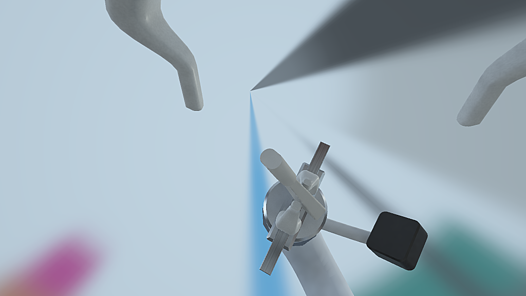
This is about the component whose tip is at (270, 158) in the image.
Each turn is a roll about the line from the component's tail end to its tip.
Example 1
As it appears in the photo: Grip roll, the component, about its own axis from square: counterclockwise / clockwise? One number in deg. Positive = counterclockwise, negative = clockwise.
-19.5
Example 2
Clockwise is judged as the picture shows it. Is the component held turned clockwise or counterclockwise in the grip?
clockwise
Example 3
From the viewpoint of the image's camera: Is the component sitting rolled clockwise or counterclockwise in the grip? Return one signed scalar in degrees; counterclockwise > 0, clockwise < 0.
-19.5
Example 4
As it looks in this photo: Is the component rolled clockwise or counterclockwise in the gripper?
clockwise
